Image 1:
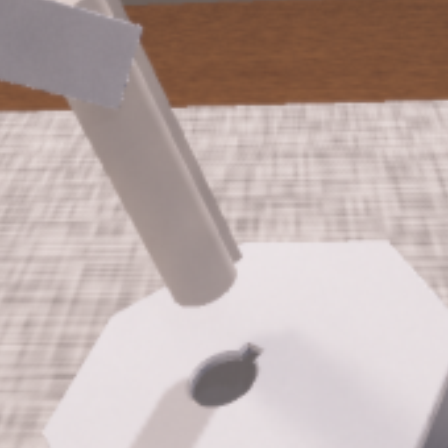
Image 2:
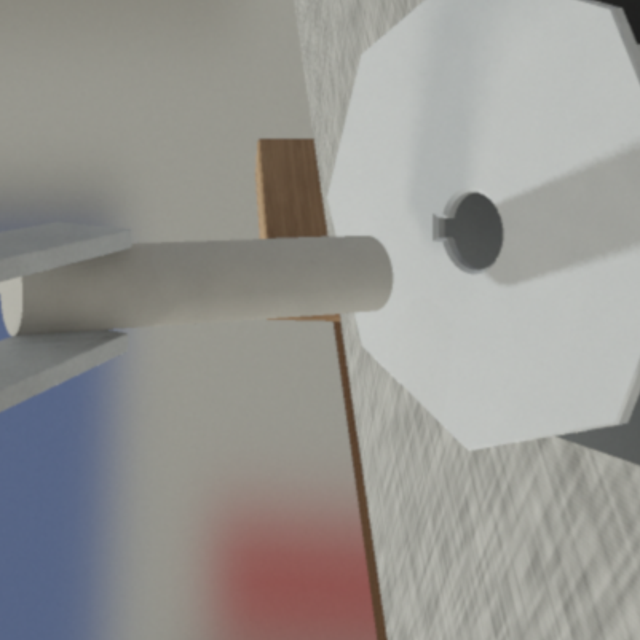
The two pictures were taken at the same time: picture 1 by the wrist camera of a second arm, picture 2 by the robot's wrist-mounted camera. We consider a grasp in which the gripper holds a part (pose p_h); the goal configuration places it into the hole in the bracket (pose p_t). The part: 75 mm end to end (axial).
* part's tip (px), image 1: (204, 282)
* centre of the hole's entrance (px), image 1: (222, 378)
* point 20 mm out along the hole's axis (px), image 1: (188, 314)
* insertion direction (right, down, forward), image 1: [0.42, 0.68, 0.60]
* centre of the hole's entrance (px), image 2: (470, 230)
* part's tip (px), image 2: (369, 273)
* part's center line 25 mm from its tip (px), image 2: (261, 278)
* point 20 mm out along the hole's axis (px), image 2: (387, 232)
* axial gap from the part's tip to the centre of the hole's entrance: 16.0 mm
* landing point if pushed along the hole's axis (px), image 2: (433, 270)
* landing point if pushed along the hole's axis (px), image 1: (229, 333)
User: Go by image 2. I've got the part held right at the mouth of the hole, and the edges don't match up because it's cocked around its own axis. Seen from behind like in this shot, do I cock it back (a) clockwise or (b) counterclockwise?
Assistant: b
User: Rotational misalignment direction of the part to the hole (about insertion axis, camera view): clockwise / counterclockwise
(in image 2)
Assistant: clockwise
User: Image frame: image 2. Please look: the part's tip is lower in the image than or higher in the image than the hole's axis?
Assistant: lower
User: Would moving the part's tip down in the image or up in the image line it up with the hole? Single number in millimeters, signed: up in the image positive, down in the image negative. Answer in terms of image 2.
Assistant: 7.9
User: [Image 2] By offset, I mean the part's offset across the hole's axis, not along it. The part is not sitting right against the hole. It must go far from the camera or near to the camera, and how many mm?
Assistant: Near to the camera, by 12.0 mm.
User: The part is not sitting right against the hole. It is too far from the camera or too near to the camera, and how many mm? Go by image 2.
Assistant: Too far from the camera, by 12.0 mm.
